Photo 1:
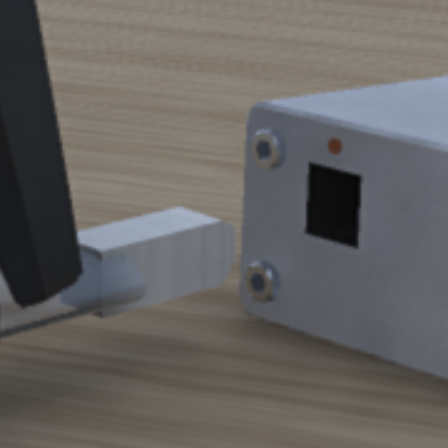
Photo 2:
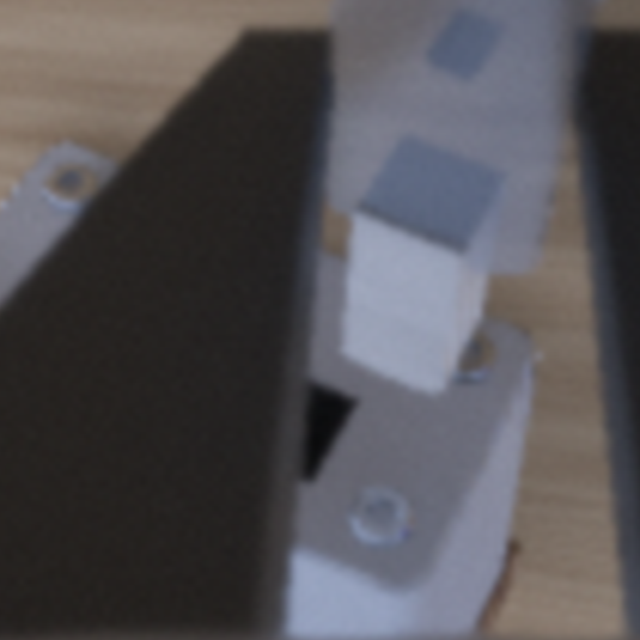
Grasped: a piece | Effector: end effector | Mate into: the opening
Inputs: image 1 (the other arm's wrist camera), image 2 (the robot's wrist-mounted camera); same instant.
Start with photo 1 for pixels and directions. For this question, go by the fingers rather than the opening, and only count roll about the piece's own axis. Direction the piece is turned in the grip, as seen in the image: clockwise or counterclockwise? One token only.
clockwise
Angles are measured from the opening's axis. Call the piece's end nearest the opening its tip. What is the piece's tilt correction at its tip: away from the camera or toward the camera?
The tip needs 3° away from the camera.
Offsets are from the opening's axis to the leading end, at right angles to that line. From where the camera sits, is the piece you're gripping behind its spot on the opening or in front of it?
Behind
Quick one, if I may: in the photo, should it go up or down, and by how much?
Up, 1.6 mm
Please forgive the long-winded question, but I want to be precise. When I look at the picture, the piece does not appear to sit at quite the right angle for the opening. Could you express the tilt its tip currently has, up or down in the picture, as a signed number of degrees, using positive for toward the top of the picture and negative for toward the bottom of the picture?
+3°
